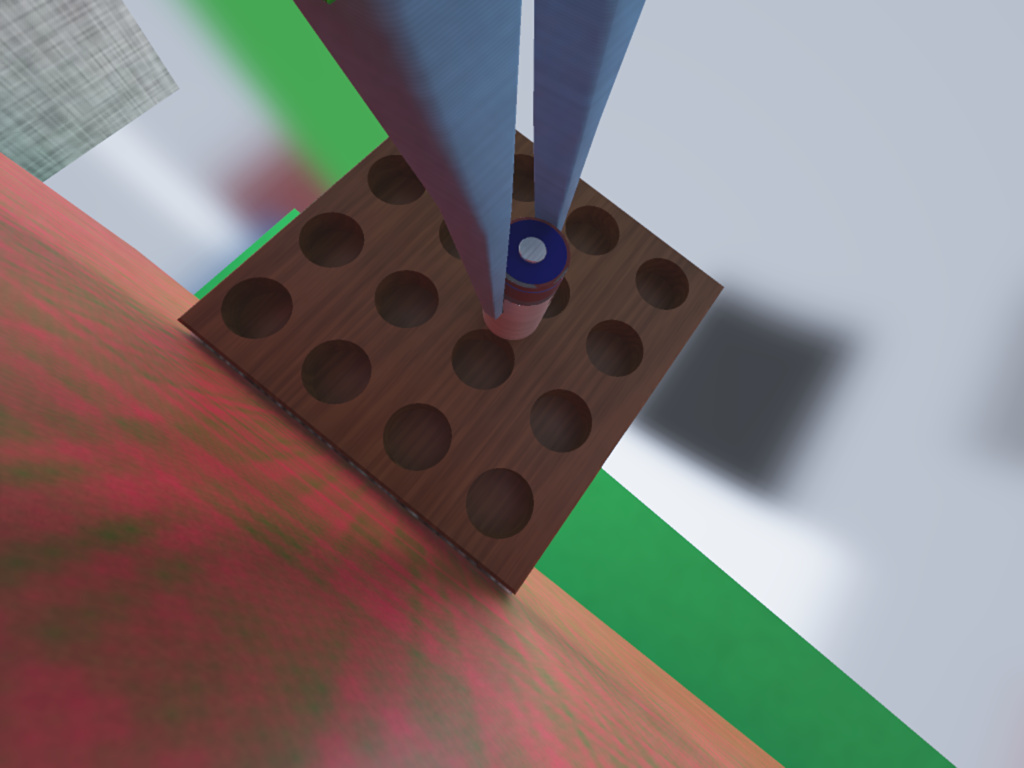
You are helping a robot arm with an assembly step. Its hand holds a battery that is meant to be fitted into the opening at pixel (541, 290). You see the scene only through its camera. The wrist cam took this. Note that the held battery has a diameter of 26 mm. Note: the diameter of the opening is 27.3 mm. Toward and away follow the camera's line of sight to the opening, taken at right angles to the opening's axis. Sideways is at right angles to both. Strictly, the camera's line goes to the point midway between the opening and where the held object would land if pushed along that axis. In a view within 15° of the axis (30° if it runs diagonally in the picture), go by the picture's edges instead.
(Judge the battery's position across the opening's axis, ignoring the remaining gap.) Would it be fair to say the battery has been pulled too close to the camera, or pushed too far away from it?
pulled
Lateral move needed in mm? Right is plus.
9 mm
